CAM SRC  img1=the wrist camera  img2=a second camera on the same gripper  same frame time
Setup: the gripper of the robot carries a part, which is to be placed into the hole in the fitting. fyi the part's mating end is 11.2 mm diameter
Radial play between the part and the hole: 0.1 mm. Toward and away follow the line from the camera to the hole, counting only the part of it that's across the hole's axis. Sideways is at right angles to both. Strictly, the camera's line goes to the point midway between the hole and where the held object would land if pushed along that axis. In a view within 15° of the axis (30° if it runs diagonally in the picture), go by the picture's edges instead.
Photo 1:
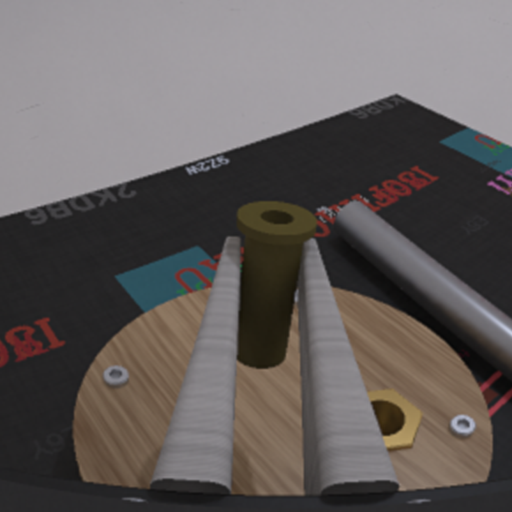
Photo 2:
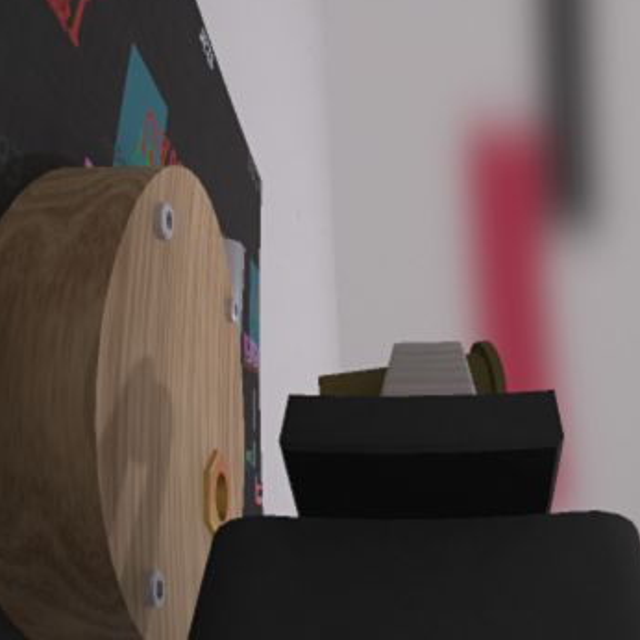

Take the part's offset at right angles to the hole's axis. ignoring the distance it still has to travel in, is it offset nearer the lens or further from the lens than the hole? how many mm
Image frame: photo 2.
nearer the lens, 24.1 mm
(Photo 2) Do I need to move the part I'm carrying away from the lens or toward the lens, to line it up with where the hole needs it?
I need to move it away from the lens.
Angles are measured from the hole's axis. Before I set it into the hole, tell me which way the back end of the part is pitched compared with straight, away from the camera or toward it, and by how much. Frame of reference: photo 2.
Away from the camera by 9°
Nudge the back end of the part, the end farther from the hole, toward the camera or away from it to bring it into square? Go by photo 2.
Toward the camera
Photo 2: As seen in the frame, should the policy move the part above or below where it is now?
Below
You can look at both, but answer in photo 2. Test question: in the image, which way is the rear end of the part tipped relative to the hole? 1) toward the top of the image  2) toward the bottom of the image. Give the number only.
1
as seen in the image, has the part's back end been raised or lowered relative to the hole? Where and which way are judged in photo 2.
it's been raised.
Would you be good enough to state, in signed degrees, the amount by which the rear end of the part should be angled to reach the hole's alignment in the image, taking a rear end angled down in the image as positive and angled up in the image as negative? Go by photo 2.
+7°
